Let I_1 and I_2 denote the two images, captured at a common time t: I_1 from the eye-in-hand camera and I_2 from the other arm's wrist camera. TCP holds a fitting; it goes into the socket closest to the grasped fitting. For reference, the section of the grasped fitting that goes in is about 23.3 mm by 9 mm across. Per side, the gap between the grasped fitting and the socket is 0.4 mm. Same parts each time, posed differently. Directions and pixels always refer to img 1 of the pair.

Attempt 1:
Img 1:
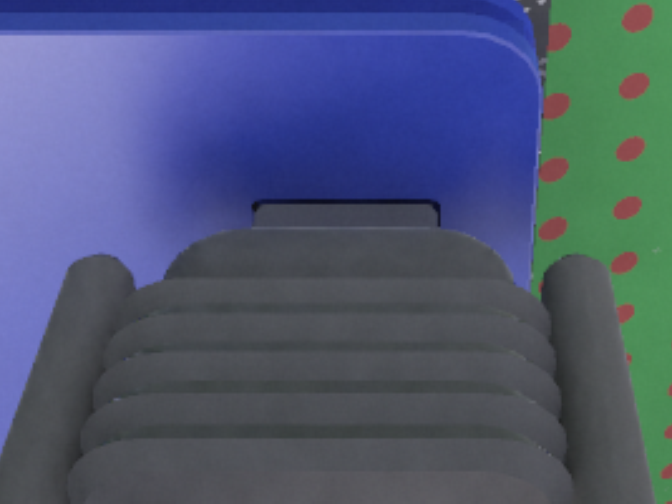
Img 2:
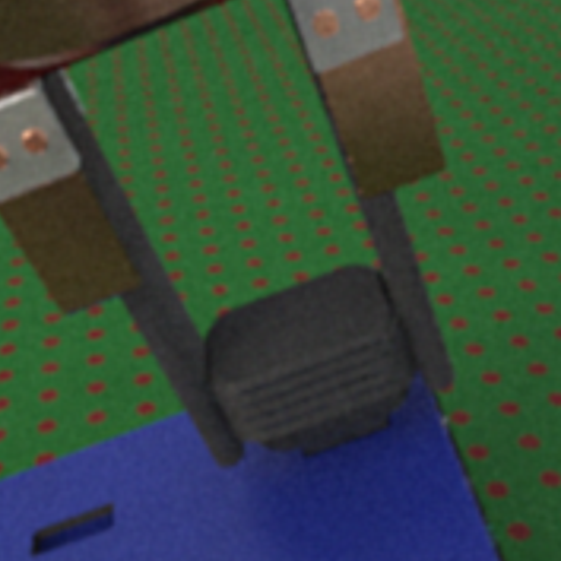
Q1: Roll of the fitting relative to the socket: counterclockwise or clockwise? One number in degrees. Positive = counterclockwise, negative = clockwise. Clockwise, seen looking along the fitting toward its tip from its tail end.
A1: 0
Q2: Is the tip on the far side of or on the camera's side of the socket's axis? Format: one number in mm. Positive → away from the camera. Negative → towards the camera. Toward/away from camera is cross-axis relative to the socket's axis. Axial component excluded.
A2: 0.0
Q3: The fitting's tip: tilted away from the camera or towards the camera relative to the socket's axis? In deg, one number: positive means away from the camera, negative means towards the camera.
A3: 0
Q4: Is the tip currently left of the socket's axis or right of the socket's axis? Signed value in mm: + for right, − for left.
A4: 0.0
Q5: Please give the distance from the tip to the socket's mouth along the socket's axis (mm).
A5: 0.2 mm

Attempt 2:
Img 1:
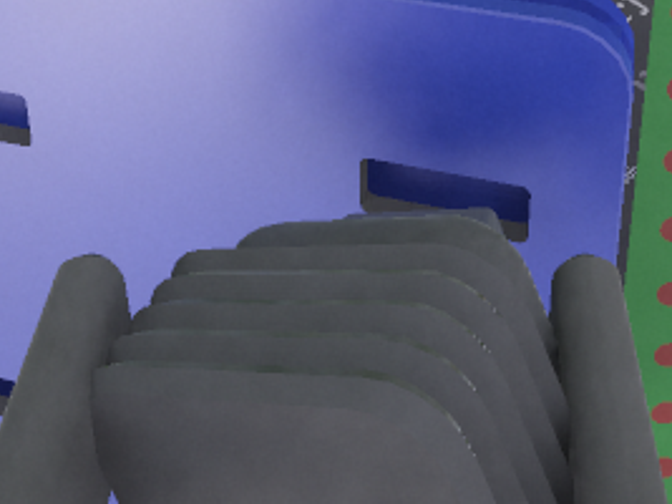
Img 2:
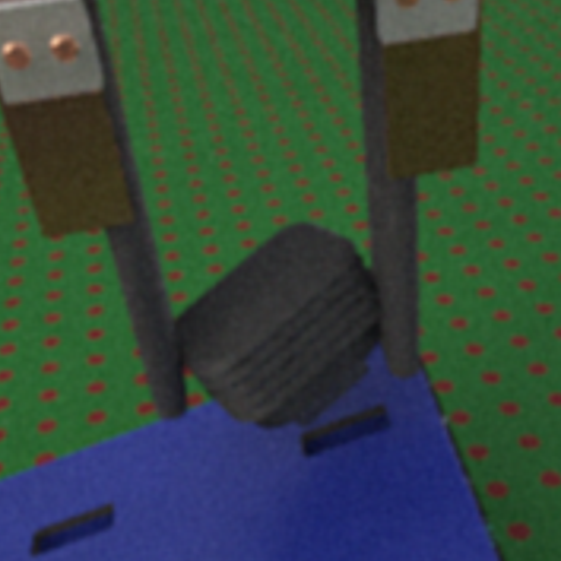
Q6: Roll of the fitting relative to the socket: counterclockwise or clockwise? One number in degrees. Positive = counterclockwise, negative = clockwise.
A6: +23
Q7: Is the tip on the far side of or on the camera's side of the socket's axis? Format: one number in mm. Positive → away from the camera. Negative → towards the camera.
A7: -3.4
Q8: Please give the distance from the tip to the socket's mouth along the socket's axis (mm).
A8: 10.5 mm

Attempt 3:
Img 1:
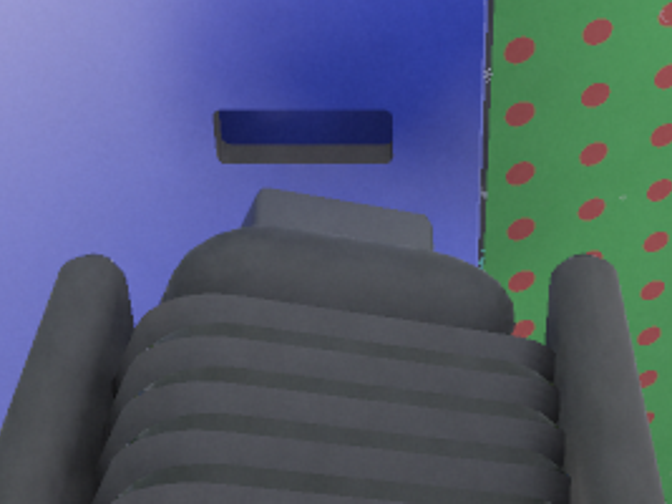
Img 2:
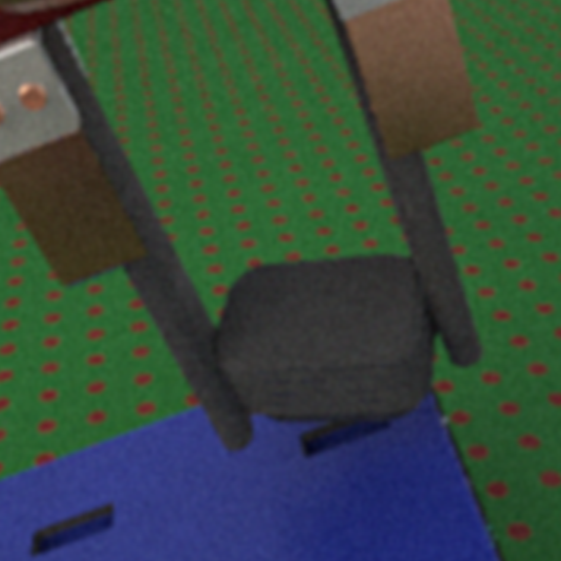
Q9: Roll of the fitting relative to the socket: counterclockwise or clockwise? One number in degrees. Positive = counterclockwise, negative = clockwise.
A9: -20
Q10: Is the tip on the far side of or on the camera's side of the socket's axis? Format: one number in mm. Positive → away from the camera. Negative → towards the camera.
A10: +3.5
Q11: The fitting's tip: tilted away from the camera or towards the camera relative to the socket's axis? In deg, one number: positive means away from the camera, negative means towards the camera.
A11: -9
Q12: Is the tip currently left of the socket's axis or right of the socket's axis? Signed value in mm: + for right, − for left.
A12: +5.5
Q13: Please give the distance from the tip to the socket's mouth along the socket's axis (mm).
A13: 9.7 mm

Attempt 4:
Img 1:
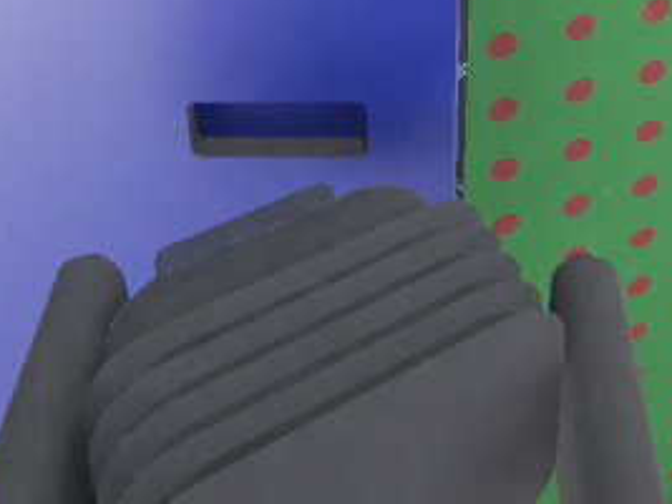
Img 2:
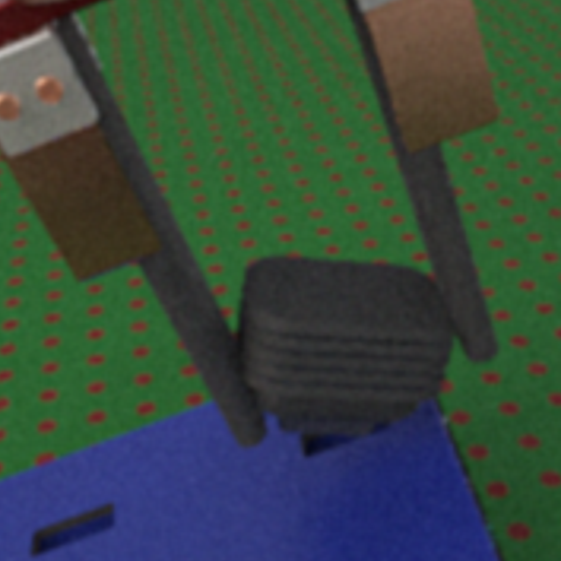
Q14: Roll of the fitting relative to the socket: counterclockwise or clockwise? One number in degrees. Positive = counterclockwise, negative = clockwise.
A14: 0
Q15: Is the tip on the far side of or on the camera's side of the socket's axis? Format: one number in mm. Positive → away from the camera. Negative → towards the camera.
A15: +7.7
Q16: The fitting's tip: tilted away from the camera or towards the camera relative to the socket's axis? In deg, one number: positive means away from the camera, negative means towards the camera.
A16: +8
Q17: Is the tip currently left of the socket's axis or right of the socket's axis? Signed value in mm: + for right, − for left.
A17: -1.8
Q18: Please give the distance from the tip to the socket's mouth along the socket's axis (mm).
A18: 11.1 mm
